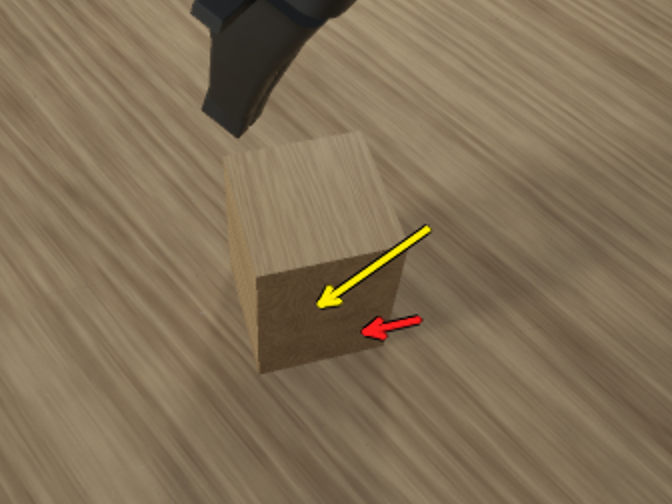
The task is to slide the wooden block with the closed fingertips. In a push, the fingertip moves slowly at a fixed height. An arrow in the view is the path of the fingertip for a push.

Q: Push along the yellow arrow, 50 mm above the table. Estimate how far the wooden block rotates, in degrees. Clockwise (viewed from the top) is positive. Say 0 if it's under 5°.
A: 46
